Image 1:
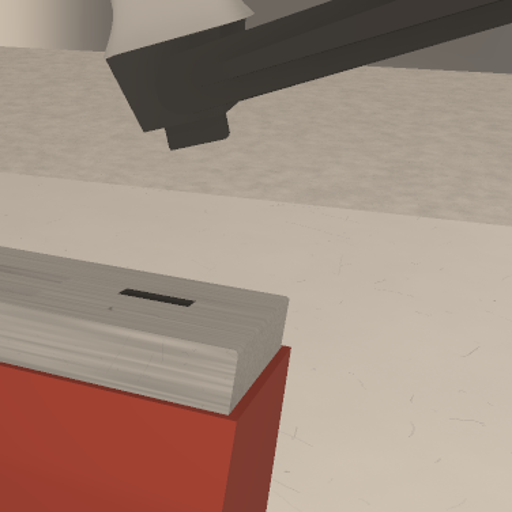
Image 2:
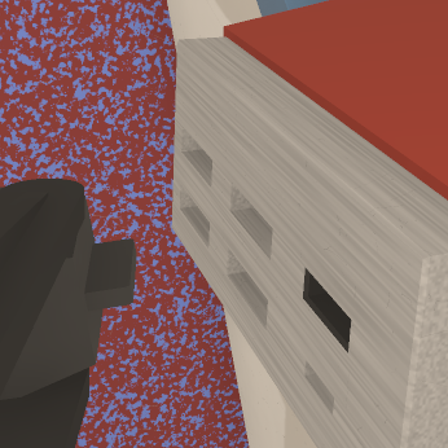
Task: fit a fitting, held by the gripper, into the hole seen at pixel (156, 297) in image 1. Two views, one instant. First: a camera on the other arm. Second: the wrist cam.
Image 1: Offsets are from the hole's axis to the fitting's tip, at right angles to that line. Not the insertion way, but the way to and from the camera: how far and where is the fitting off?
12.3 mm too far from the camera
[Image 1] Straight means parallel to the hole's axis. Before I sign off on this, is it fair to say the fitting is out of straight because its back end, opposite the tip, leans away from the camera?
No
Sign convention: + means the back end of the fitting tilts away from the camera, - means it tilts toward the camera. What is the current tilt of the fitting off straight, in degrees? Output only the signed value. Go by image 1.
-5.4
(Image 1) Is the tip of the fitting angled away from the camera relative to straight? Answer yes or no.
yes
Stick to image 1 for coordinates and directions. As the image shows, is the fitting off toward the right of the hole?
Yes
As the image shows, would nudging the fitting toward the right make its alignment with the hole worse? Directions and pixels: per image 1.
Yes
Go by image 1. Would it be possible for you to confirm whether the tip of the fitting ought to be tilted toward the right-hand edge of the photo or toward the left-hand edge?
It ought to be tilted toward the left-hand edge.
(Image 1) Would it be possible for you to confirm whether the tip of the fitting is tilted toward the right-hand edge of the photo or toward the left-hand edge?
It is tilted toward the right-hand edge.
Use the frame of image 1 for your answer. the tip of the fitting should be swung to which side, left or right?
left
